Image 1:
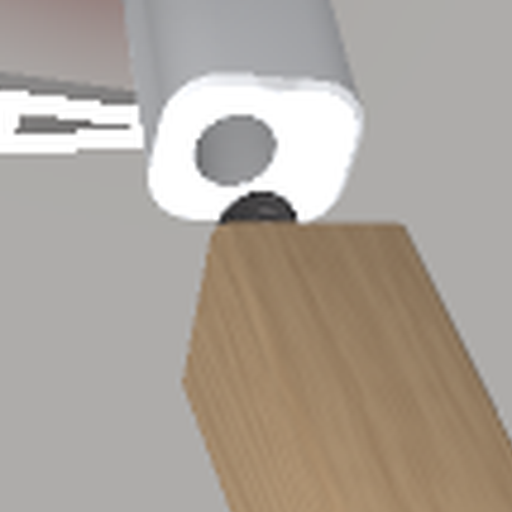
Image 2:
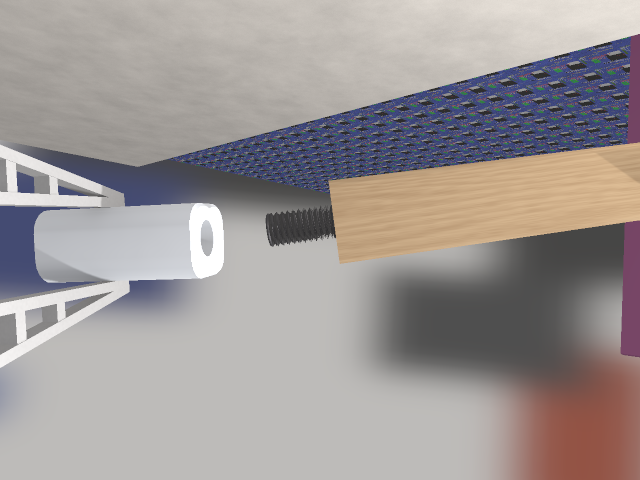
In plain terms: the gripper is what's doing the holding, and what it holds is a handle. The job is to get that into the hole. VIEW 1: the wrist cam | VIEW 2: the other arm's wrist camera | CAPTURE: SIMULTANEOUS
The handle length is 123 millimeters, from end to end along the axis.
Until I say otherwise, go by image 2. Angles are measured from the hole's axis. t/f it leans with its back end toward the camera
false

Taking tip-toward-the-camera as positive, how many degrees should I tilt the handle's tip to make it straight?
-5 degrees

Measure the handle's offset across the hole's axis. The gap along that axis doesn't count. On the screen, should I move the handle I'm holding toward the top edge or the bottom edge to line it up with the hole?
bottom

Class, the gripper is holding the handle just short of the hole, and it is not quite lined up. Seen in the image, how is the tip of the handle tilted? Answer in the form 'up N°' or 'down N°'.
down 5°

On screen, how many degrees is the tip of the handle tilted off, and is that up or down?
5°, down
